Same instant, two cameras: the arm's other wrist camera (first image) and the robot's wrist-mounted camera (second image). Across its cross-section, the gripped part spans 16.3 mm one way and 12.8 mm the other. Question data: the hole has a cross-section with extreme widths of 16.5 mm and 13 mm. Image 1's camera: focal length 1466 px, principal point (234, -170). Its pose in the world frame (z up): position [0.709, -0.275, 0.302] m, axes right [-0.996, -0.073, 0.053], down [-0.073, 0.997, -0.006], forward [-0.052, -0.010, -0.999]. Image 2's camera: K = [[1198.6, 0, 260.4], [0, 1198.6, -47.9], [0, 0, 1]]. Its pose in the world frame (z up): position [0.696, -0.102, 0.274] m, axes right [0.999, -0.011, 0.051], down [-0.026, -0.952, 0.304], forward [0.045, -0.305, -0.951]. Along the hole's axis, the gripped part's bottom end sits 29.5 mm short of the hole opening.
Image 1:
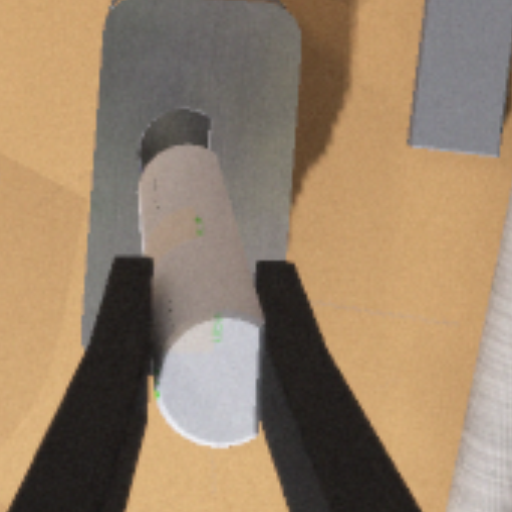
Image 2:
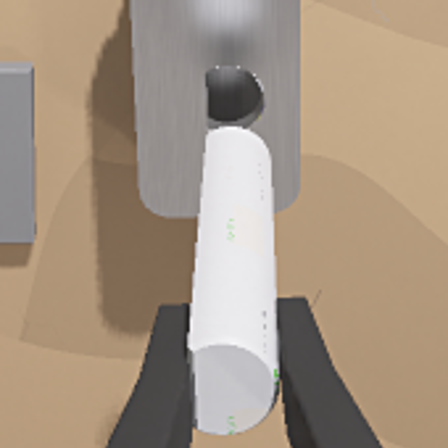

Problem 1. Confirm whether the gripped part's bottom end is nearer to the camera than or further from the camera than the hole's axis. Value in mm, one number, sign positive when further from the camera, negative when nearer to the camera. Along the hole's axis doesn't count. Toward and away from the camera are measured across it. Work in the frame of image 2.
0

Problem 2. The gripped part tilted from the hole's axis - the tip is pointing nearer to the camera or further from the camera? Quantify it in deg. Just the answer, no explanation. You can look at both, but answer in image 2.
Further, 2.9 degrees

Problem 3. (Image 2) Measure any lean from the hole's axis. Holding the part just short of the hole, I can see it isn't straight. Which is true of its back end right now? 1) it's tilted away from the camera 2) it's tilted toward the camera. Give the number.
2

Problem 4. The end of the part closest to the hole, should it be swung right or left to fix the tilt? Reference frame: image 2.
It should be swung left.

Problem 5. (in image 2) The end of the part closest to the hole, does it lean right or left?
It leans right.

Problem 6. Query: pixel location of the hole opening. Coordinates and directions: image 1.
(183, 153)

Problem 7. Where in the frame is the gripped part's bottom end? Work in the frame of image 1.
(186, 191)

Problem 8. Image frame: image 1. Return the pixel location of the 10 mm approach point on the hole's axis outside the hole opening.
(184, 165)

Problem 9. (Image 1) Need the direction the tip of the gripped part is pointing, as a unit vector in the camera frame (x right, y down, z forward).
[-0.09, -0.05, 0.99]

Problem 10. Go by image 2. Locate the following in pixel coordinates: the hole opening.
(227, 101)

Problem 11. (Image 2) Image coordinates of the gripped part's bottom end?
(231, 162)

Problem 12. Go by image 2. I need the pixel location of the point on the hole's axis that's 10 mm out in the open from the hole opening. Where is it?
(228, 120)

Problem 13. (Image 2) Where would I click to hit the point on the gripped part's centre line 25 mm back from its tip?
(228, 220)

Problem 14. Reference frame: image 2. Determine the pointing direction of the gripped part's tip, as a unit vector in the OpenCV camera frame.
[-0.01, -0.26, 0.97]

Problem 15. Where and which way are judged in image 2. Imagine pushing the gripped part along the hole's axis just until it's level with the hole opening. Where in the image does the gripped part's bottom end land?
(227, 101)

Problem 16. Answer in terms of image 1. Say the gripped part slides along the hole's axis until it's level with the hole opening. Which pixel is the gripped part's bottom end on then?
(183, 153)
